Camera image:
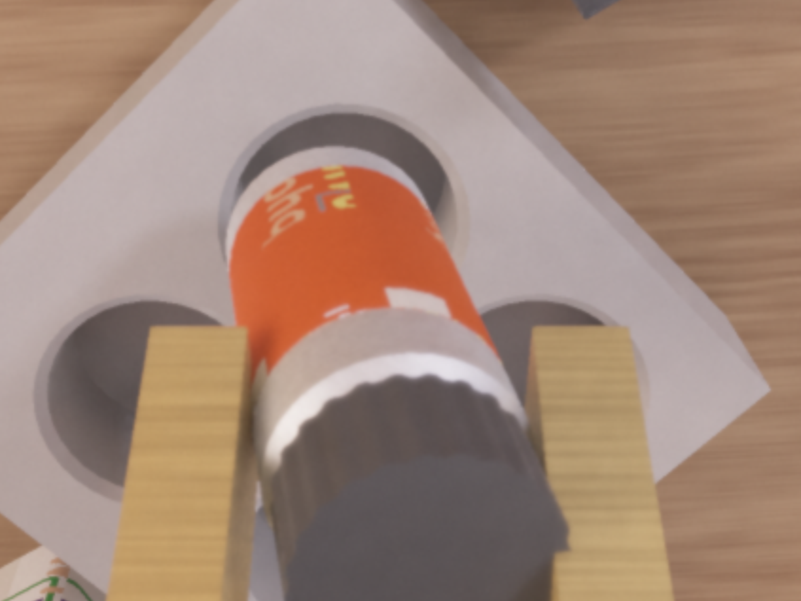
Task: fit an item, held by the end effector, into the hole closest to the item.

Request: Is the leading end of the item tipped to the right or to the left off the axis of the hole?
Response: Left
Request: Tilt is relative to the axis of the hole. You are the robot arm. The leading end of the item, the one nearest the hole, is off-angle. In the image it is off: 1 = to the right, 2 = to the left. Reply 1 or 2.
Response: 2
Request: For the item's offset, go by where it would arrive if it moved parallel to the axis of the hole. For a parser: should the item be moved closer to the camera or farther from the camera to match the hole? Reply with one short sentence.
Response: It should be moved farther from the camera.
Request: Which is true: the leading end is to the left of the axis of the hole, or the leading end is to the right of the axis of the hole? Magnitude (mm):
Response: Left, 2 mm
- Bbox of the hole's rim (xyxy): [230, 116, 457, 330]
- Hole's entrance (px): [344, 227]
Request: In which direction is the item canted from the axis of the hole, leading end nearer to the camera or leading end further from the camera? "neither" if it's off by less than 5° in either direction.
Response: neither
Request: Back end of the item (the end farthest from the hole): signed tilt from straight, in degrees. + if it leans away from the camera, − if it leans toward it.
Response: 3.4°
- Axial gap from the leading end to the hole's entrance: 15 mm
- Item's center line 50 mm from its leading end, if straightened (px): [325, 453]
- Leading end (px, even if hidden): [328, 237]
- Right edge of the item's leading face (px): [412, 233]
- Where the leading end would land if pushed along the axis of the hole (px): [328, 195]
